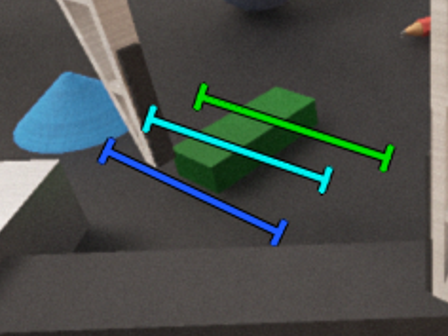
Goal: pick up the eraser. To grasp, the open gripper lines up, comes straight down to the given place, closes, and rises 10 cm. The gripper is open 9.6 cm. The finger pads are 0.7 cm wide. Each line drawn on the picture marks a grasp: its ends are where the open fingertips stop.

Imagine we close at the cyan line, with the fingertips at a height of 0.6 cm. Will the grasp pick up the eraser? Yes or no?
Yes
